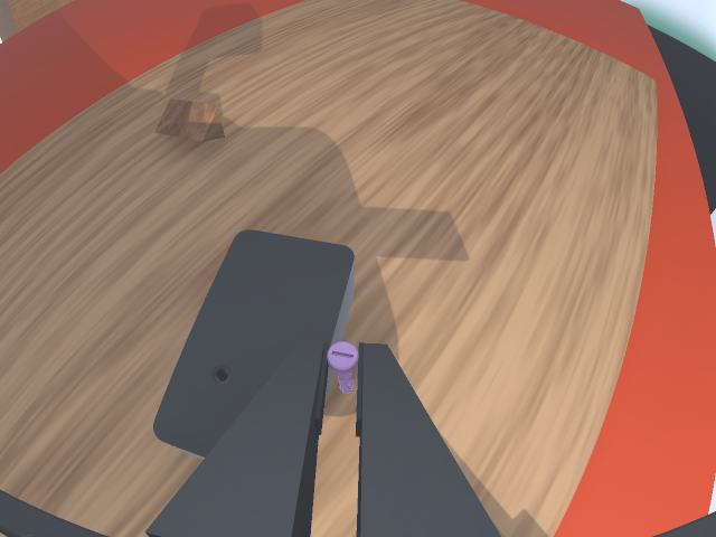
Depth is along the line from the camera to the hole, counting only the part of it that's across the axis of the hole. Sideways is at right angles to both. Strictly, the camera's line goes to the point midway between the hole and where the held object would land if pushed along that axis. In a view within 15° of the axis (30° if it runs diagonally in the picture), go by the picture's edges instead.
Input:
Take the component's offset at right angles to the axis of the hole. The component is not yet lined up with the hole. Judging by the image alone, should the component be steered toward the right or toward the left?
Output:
Toward the left
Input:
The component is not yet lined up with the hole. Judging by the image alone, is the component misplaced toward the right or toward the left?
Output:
Toward the right
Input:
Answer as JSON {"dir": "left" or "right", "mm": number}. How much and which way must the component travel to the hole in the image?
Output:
{"dir": "left", "mm": 24}
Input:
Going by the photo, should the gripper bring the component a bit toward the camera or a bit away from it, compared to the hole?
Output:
A bit away from the camera, 16 mm.
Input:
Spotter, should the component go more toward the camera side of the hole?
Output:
No
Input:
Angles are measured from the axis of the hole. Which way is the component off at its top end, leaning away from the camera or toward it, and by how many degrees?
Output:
Away from the camera, 3°
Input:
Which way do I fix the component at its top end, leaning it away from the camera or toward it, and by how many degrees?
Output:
Toward the camera, 3°
